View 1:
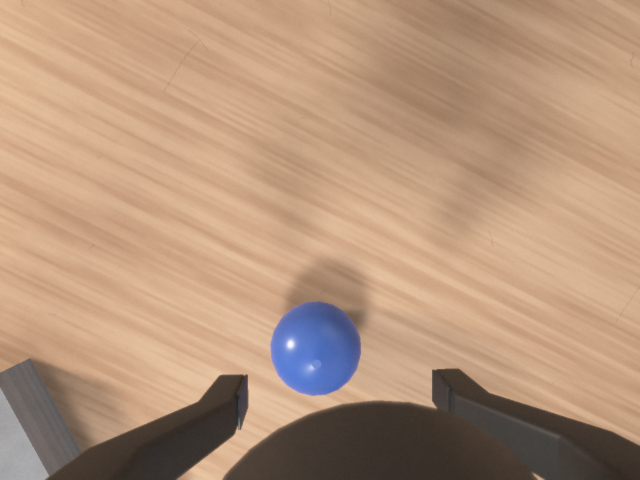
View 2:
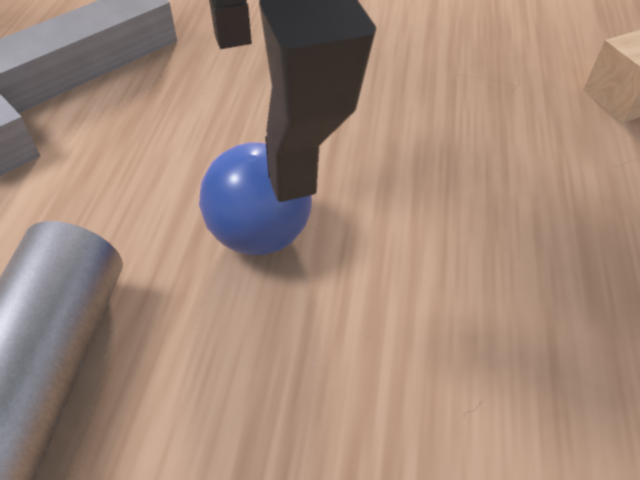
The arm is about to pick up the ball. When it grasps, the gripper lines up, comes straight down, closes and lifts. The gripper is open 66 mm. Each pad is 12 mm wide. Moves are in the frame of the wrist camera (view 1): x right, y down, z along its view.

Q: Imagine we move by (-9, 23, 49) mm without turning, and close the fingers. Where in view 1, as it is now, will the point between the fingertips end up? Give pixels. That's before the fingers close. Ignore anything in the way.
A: (316, 395)

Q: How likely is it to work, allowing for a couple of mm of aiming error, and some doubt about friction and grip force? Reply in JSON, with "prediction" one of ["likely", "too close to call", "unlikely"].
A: {"prediction": "unlikely"}

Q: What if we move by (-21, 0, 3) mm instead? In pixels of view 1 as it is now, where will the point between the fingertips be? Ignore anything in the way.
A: (283, 384)

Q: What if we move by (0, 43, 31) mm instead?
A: (336, 458)

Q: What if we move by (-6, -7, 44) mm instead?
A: (322, 336)

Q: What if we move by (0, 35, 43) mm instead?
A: (335, 426)

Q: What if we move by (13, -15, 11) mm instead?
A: (371, 338)

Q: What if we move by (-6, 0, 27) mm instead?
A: (324, 362)
